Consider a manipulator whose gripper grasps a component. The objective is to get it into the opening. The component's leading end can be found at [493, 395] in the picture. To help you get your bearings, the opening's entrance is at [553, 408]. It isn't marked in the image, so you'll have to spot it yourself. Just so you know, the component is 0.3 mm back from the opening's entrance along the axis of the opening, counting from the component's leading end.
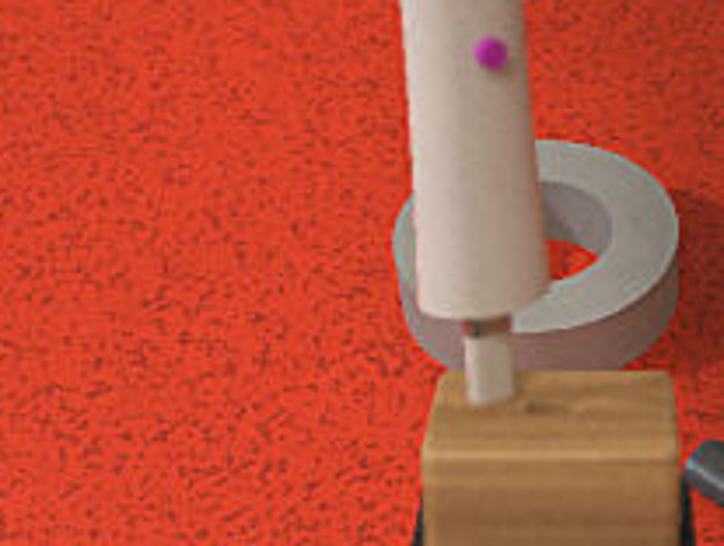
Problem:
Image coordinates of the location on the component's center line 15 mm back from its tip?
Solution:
[478, 200]

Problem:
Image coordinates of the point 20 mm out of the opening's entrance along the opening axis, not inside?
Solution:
[550, 132]

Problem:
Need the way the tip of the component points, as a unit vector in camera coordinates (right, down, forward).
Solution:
[0.04, 0.89, 0.46]

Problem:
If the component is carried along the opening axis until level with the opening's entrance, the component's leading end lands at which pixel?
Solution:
[493, 398]

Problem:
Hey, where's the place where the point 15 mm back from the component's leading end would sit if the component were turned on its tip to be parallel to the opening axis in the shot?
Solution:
[487, 193]

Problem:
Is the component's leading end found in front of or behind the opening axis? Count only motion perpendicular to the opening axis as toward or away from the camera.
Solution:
Behind

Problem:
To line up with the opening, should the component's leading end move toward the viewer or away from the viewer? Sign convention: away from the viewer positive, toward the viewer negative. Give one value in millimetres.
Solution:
-2.0

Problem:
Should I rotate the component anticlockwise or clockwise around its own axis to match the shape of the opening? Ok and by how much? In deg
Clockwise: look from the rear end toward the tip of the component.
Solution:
Can't tell exactly from this view: probably between 48° clockwise and 16° clockwise. A closer look or another angle would help.

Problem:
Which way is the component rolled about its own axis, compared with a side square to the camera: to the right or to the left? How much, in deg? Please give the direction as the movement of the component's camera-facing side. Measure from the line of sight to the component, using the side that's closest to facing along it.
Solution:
Can't tell exactly from this view: probably between 19° right and 51° right. I'd look again from closer, or from another side.

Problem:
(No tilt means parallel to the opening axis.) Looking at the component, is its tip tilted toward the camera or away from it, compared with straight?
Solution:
away

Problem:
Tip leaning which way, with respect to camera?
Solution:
Away from the camera.

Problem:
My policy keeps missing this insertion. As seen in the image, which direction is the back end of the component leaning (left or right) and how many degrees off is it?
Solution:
Left, 2 degrees

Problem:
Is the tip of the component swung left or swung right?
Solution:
It's swung right.
